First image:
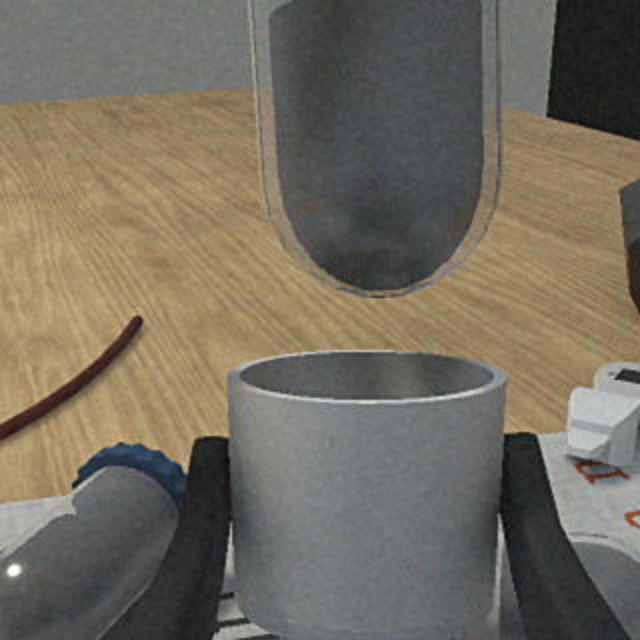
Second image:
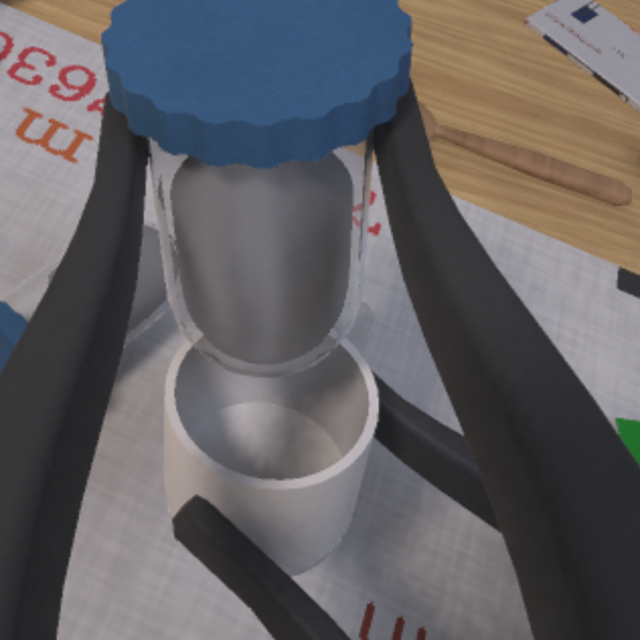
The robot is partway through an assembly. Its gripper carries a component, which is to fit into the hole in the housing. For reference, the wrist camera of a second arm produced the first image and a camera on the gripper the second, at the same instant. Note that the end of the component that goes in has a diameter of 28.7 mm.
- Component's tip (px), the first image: [384, 296]
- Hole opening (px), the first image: [365, 372]
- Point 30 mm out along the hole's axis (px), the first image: [368, 109]
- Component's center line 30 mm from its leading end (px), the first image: [374, 31]
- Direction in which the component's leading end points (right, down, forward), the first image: [0.05, 0.97, 0.23]
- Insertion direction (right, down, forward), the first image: [0.00, 0.95, 0.30]
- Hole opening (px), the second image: [271, 391]
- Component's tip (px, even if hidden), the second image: [266, 337]
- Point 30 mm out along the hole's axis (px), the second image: [287, 263]
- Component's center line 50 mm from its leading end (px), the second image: [257, 78]
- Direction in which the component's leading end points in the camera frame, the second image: [0.05, 0.75, 0.66]
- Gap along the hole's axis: 8.8 mm
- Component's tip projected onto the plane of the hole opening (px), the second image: [262, 372]
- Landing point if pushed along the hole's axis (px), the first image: [383, 368]
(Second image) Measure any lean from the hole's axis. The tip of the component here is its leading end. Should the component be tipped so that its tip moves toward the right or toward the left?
Its tip should move toward the left.
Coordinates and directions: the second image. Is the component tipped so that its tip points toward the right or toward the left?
Its tip points toward the right.
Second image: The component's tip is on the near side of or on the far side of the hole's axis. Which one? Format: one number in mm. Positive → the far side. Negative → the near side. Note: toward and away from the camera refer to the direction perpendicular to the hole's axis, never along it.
3.5
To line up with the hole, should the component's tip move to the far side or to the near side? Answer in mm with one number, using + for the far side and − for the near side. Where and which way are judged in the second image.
-3.5
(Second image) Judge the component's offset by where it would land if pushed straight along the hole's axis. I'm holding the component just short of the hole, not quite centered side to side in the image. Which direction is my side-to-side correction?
Rightward.
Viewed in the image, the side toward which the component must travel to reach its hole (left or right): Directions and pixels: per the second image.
Right
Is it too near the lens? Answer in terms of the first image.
No
